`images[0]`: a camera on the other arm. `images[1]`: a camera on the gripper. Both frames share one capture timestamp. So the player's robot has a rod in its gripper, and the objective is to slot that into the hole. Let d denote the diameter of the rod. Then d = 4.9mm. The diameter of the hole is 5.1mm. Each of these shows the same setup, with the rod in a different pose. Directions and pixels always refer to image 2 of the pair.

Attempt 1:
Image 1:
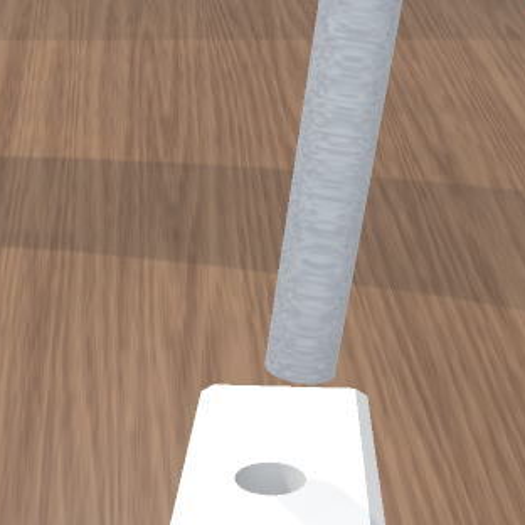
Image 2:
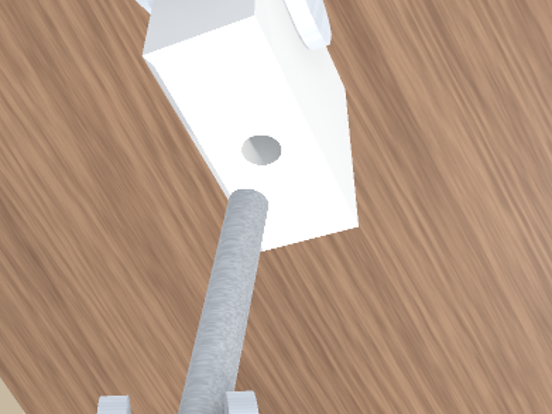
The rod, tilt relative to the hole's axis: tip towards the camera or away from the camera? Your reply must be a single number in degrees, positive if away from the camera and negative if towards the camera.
-1
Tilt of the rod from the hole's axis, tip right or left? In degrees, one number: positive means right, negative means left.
+7

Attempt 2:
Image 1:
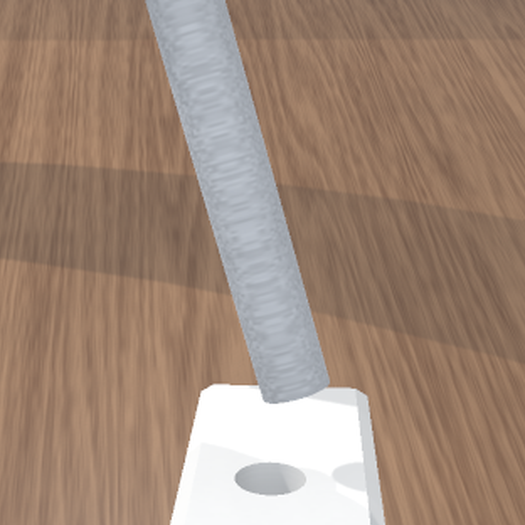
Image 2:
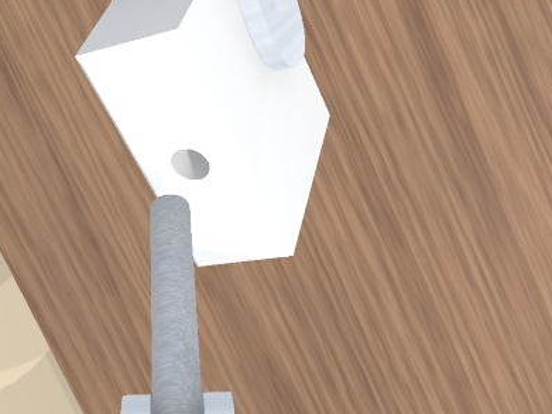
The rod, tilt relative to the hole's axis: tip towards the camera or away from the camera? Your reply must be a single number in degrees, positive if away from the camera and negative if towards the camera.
+7
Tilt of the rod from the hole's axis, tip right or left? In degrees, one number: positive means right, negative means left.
-17
